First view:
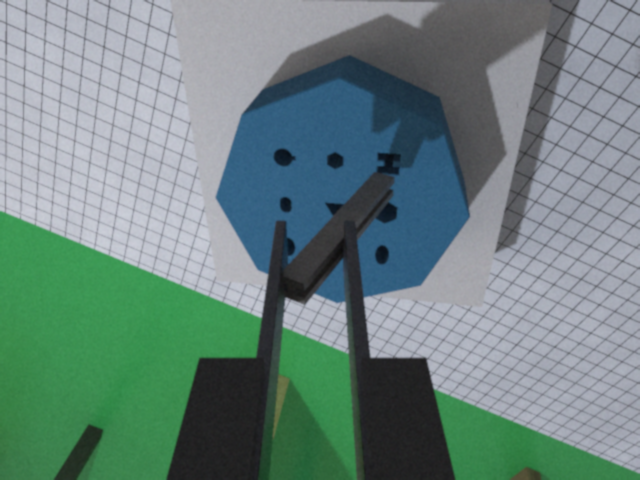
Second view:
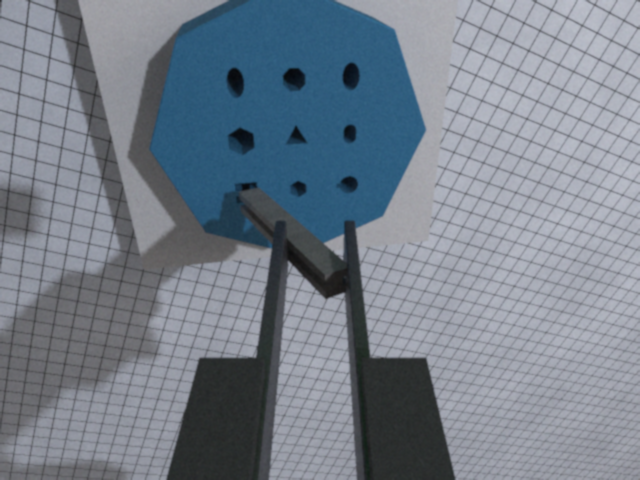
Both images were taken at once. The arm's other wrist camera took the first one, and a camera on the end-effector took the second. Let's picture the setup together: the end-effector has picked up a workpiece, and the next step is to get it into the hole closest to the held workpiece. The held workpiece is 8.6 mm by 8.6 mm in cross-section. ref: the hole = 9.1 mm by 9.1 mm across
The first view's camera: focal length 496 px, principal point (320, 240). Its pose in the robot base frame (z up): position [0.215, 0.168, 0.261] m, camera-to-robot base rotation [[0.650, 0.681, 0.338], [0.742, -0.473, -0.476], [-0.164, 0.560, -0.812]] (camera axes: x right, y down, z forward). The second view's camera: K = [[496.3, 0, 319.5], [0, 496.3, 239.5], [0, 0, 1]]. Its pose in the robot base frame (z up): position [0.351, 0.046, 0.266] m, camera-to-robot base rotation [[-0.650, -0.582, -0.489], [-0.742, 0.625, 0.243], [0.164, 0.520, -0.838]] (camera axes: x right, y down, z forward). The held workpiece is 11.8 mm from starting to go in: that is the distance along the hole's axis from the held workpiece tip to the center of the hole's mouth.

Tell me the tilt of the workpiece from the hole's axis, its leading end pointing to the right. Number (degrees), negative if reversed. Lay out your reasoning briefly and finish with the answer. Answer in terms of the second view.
Leading end at (249, 199)
50 mm back along its center line: (308, 255)
If it were straight, that would be at (257, 271)
The difference has a component of 52.8 px to the right
At about 3.15 px/mm, that's 52.8 / 3.15 = 16.8 mm
Its rear end leans asin(16.8 / 50) = 20° that way, so its leading end points to the left
Answer: -20
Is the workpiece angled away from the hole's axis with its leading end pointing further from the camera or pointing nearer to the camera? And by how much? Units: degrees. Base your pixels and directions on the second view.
3° further
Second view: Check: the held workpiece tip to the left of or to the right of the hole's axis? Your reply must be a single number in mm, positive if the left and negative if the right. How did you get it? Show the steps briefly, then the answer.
Leading end at (249, 199), hole at (246, 193)
Gap along the axis ≈ 11.8 mm
Pushed straight in, it lands at (248, 186)
Its miss has a component of 2.7 px to the right
Scale that way ≈ 2.4 px/mm
Offset = 2.7 / 2.4 = 1.1 mm
Answer: -1.1
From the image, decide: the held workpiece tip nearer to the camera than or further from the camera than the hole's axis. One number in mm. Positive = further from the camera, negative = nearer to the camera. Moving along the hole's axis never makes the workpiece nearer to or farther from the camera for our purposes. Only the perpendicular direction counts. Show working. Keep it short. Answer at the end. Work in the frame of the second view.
The second view: leading end at (249, 199), hole at (246, 193)
The first view: leading end at (383, 183), hole at (388, 164)
Let g be the gap along the axis, d the offset away from the second view's camera, and s the offset to the right in the second view
s ≈ 1.1 mm
In the second view it looks 2.6 mm out along the axis: 0.44 g + 0.9 d - 0.01 s = 2.6
In the first view it looks 7.8 mm out along the axis: 0.43 g - 0.9 d + 0.03 s = 7.8
Solving: g = 11.9 mm, d = -2.9 mm
Answer: -2.9
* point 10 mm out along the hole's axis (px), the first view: (387, 175)
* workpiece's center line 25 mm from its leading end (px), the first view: (356, 216)
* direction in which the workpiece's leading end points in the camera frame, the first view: [0.48, -0.54, 0.69]
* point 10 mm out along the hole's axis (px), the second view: (247, 204)
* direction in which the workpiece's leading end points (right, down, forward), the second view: [-0.48, -0.42, 0.77]
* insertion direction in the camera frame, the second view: [-0.16, -0.52, 0.84]
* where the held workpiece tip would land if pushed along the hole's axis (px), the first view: (385, 170)
